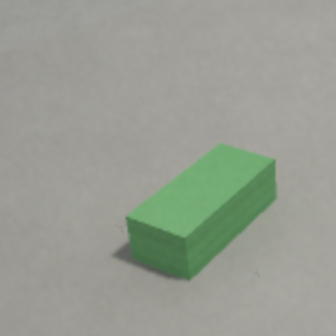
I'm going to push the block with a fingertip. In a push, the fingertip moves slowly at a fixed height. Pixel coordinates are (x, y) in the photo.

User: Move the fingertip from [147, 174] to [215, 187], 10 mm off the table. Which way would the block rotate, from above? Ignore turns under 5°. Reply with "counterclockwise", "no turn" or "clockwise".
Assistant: clockwise
